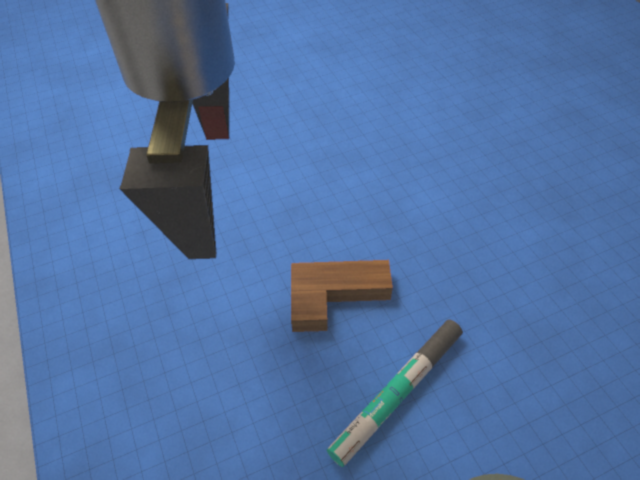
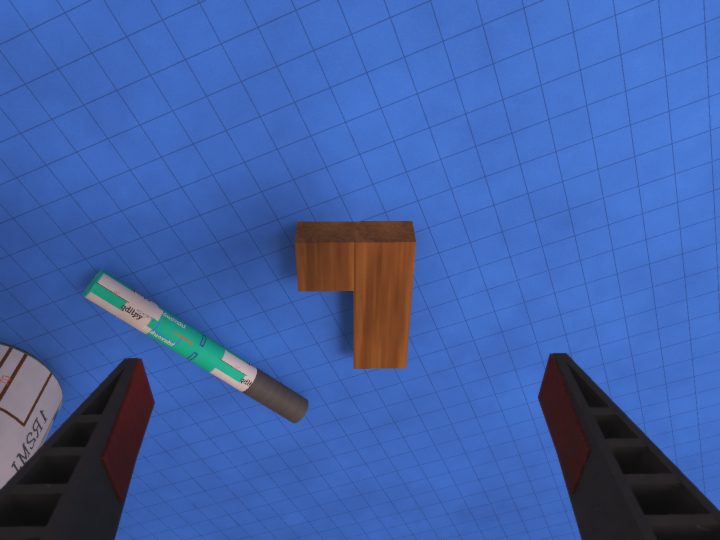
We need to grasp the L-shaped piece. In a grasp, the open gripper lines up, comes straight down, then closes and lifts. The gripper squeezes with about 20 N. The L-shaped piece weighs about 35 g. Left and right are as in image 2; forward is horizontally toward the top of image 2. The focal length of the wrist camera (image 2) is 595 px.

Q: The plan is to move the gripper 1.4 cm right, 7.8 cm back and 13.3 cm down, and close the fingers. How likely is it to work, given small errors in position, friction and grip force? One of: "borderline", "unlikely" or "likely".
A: likely

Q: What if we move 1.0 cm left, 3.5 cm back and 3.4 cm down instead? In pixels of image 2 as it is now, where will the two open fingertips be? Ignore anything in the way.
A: (168, 377) and (467, 373)

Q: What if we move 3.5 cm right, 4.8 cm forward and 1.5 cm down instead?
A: (277, 177) and (718, 175)
